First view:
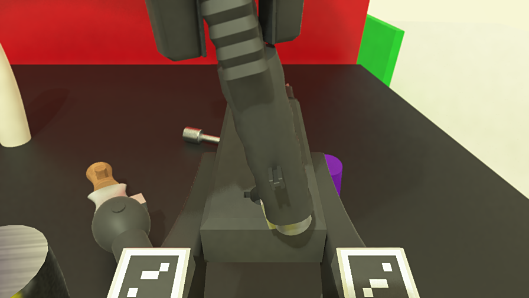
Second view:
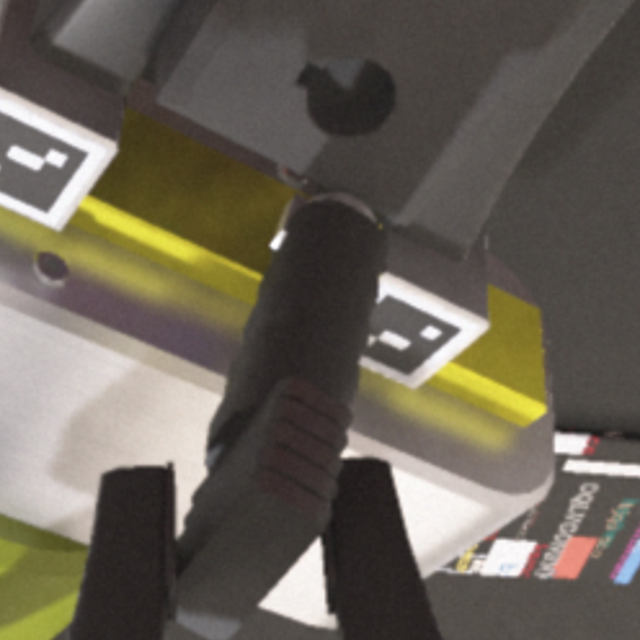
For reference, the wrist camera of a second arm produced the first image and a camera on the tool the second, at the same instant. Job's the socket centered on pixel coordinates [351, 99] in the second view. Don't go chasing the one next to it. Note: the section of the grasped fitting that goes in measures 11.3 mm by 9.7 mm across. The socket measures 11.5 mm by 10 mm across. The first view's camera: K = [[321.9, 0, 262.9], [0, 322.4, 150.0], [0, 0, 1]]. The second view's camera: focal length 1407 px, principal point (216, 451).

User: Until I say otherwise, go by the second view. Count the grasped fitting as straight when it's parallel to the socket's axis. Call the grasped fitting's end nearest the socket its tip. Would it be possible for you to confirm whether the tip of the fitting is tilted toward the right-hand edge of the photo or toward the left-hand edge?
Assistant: It is tilted toward the right-hand edge.
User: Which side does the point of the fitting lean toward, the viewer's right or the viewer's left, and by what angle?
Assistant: The viewer's right, 11°
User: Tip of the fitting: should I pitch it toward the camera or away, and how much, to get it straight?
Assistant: Toward, 8°
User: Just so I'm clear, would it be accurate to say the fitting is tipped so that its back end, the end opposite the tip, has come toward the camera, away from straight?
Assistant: Yes
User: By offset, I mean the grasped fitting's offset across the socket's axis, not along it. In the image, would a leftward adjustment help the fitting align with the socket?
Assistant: No
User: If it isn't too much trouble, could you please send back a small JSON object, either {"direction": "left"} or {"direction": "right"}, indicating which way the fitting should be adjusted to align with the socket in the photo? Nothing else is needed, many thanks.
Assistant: {"direction": "right"}
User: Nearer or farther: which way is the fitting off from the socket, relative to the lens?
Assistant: Farther
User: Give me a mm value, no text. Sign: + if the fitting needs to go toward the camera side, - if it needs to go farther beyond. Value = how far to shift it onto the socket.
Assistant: 15.1
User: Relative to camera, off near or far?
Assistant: Far
